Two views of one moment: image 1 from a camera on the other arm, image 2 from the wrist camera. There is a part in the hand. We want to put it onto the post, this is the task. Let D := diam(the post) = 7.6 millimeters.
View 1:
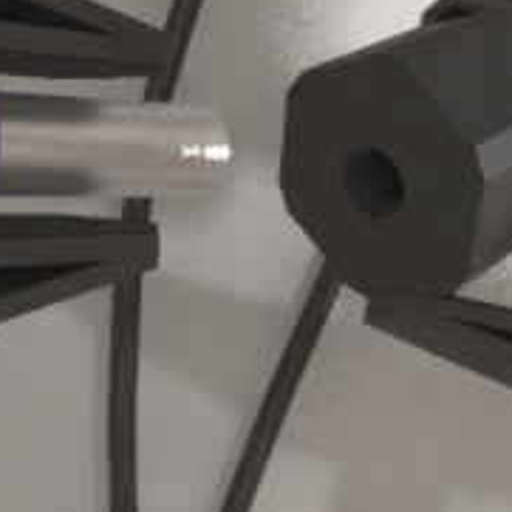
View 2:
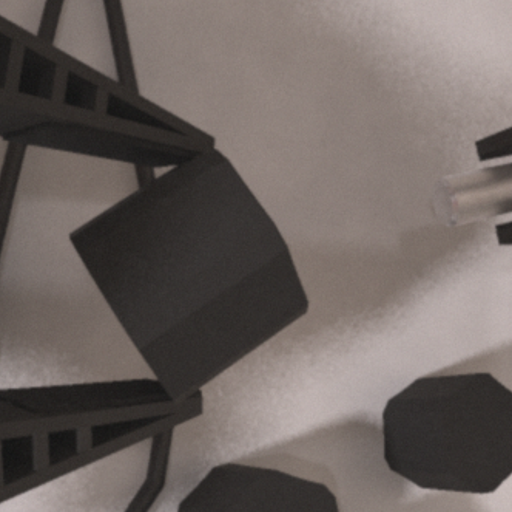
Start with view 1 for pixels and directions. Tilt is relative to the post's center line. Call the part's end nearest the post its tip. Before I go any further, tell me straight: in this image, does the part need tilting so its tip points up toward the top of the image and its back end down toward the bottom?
Yes
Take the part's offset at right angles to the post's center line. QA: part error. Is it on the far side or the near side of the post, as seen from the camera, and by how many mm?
Far side, 3.9 mm
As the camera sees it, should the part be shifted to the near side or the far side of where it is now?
the near side
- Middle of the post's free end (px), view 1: [202, 151]
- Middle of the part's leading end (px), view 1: [373, 183]
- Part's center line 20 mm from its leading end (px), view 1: [479, 128]
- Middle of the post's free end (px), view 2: [442, 202]
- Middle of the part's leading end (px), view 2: [252, 229]
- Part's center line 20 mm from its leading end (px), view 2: [133, 308]
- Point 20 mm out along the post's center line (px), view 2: [316, 232]
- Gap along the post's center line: 27.9 mm
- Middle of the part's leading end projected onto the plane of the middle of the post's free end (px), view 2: [427, 189]
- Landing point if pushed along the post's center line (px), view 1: [171, 181]
